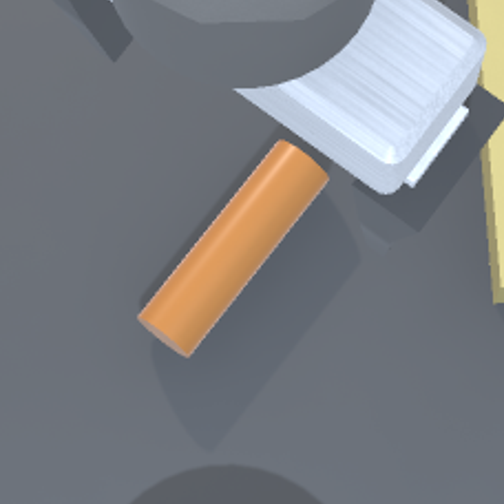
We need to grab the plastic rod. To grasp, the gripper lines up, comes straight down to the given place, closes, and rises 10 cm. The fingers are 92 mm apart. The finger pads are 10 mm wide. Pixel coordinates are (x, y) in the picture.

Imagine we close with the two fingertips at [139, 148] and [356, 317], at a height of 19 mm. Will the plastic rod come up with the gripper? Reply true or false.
false
